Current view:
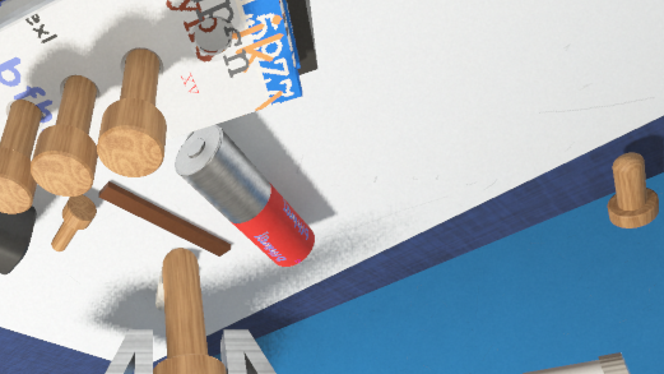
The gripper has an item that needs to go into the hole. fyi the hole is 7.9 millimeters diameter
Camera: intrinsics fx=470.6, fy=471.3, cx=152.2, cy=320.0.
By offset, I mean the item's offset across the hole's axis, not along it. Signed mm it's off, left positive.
4.8 mm

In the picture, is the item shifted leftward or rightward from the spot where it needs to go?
It's shifted leftward.

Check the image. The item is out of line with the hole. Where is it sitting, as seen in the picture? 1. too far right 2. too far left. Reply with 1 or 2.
2

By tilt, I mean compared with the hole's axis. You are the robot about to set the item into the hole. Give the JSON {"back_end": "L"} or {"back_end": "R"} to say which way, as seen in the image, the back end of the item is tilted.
{"back_end": "R"}

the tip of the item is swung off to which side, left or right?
left

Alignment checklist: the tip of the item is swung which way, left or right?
left

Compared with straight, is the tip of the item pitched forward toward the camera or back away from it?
The tip is pitched back away from the camera.

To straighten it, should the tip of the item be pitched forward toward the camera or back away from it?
The tip should be pitched forward toward the camera.

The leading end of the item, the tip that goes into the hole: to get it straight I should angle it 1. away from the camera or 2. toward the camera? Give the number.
2

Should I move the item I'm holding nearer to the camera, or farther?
I should move it nearer.

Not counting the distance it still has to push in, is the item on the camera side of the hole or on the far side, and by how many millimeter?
On the far side, 22.4 mm.
